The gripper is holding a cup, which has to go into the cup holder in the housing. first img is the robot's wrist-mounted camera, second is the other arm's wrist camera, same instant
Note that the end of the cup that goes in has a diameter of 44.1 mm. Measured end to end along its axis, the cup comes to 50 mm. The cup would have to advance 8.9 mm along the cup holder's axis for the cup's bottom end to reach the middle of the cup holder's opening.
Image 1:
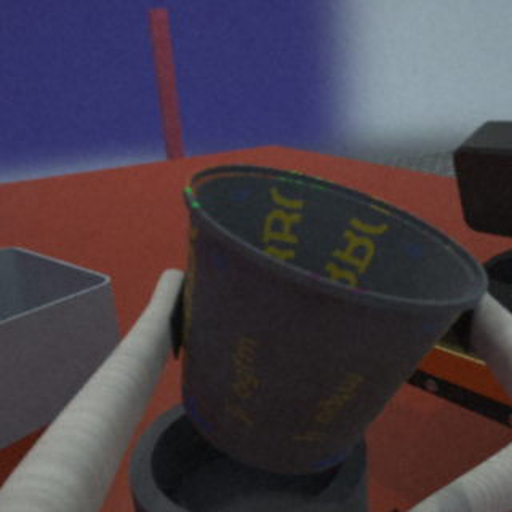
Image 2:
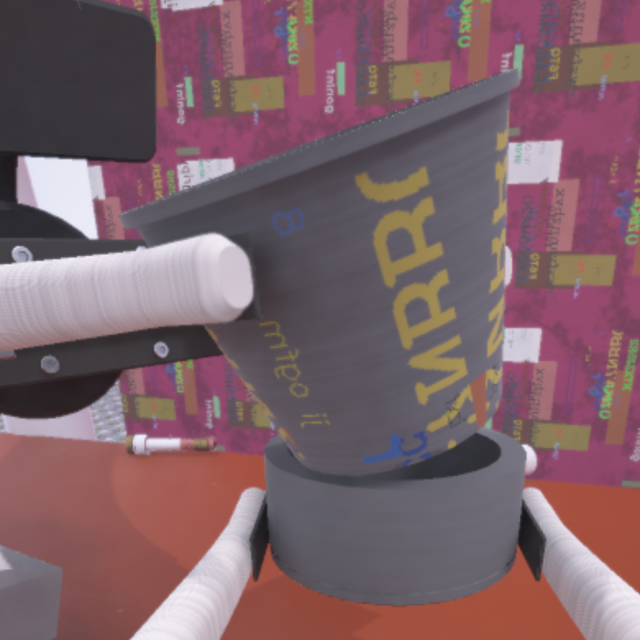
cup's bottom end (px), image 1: [268, 403]
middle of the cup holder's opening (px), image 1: [247, 446]
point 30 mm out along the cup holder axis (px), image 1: [236, 335]
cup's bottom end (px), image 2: [393, 413]
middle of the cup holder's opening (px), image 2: [393, 445]
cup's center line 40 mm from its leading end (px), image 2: [330, 207]
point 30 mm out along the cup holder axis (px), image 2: [396, 304]
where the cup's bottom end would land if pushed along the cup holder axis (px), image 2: [392, 454]
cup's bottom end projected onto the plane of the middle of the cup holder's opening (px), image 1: [271, 434]

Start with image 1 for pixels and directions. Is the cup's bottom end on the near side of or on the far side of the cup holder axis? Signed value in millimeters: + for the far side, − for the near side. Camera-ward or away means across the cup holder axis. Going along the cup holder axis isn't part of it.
+3.8

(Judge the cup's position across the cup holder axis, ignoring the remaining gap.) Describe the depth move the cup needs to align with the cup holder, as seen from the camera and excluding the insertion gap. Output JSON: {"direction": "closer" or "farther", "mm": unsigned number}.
{"direction": "closer", "mm": 3.8}

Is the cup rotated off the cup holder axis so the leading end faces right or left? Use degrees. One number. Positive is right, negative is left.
-20

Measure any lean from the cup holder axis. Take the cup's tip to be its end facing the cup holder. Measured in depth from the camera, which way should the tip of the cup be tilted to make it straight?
Toward the camera

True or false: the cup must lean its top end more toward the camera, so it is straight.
False
